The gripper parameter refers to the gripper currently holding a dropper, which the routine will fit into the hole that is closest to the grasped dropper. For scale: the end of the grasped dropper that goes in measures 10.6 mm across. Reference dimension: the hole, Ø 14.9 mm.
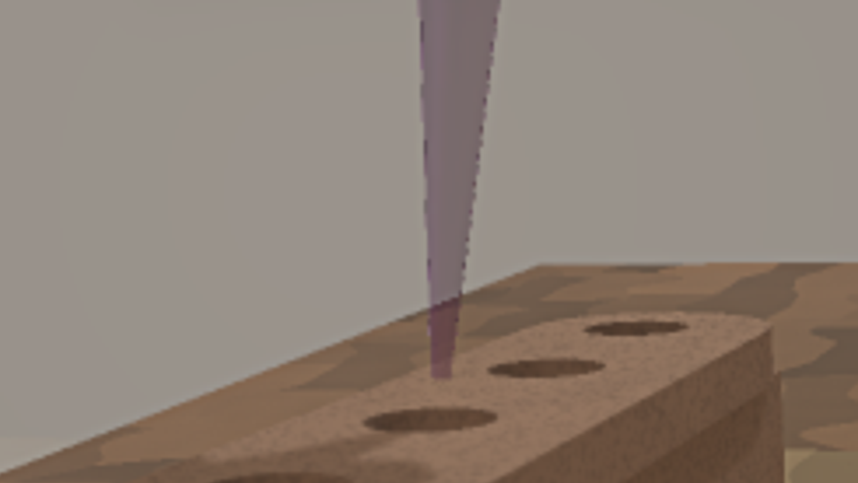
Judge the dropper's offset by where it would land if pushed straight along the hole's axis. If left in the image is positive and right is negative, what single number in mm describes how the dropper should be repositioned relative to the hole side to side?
+1 mm

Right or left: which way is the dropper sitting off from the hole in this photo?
right

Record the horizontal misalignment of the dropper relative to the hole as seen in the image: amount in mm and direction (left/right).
1 mm right

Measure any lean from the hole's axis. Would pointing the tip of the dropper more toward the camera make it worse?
No

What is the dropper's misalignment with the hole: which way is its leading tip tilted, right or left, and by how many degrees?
Left, 5 degrees

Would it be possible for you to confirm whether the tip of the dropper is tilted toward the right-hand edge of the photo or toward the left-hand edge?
It is tilted toward the left-hand edge.

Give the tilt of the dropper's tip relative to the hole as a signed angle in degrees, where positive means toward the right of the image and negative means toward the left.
-5°
